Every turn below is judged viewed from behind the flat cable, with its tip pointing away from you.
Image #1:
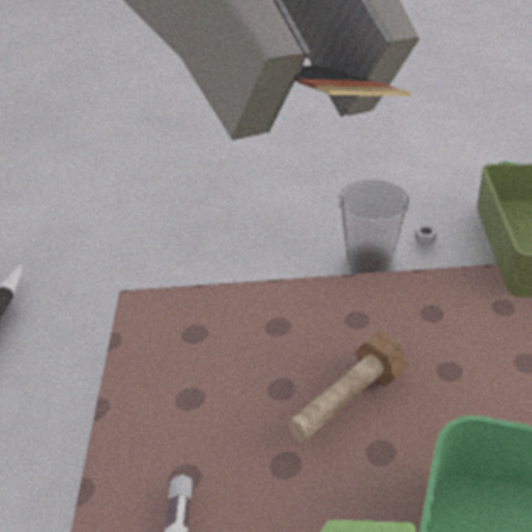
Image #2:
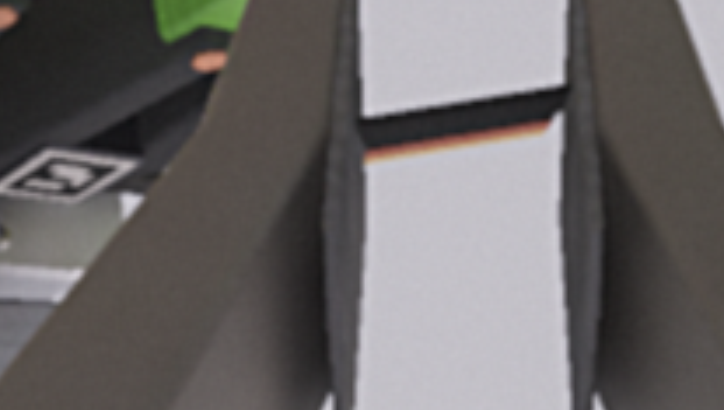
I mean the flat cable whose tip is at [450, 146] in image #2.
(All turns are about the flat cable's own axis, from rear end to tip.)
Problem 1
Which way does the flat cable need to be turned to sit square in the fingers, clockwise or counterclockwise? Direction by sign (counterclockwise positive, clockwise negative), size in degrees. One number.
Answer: -10
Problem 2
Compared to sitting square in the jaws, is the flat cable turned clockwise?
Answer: No
